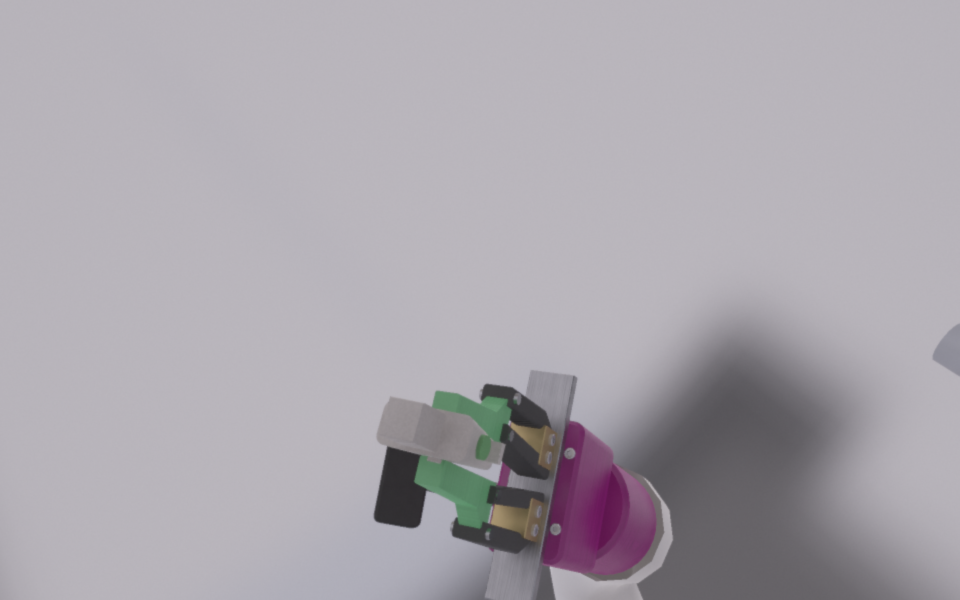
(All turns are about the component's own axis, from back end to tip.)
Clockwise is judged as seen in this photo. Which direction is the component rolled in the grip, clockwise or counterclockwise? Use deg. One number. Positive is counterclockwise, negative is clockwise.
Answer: -3

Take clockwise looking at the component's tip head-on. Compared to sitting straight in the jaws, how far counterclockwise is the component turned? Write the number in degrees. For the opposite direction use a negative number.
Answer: -3
